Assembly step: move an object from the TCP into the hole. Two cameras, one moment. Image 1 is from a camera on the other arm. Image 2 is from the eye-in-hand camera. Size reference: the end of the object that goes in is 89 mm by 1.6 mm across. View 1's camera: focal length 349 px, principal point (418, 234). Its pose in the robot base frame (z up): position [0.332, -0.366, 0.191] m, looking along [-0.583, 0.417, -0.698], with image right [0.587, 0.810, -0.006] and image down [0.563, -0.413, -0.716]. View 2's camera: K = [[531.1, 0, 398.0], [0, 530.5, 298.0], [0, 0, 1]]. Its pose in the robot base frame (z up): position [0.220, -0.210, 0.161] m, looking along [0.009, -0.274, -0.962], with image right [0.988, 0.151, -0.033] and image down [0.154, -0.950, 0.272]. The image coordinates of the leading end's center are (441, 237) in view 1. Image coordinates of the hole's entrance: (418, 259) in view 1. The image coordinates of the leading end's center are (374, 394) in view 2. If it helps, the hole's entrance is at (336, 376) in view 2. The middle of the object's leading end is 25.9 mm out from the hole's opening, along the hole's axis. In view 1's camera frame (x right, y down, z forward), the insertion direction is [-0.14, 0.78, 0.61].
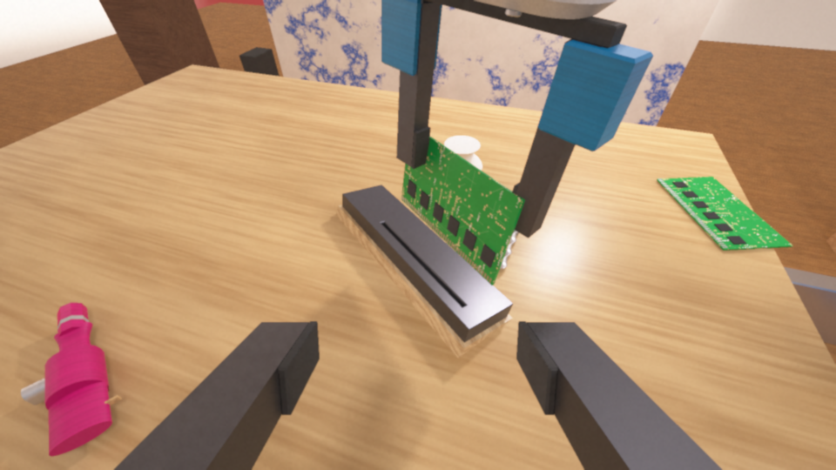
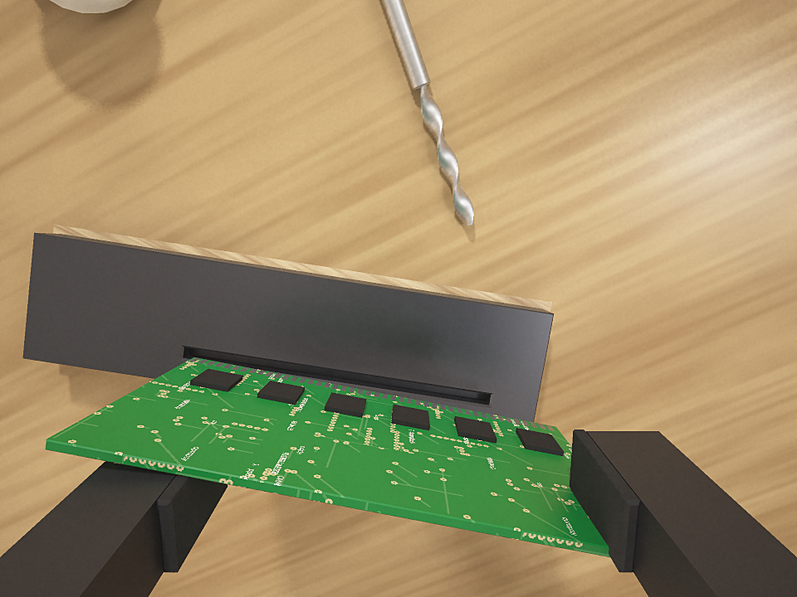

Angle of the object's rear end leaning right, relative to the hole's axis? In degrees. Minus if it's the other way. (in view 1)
-1

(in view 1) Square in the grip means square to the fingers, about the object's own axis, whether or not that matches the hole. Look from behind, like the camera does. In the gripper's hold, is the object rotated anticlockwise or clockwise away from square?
It's rotated clockwise by 11 degrees.

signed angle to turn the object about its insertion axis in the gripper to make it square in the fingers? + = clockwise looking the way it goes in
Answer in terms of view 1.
-11°

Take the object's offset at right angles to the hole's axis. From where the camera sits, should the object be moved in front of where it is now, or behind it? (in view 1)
behind

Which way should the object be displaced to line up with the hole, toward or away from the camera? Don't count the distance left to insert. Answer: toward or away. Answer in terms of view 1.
away

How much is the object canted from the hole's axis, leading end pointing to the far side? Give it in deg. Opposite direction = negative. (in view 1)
0

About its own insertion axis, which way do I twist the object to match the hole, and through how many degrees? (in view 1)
Counterclockwise, through 2 degrees.

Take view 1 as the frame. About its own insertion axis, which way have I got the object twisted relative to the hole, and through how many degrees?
Clockwise, through 2 degrees.
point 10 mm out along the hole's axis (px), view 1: (420, 247)
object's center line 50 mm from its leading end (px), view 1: (457, 161)
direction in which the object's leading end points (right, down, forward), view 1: [-0.12, 0.78, 0.61]
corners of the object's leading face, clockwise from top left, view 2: (203, 358), (546, 424), (545, 430), (202, 365)
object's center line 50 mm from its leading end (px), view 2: (353, 493)
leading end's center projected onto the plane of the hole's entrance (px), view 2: (379, 370)
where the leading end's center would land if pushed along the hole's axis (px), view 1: (434, 268)

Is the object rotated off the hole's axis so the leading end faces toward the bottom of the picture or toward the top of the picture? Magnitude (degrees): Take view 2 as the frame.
up, 1°
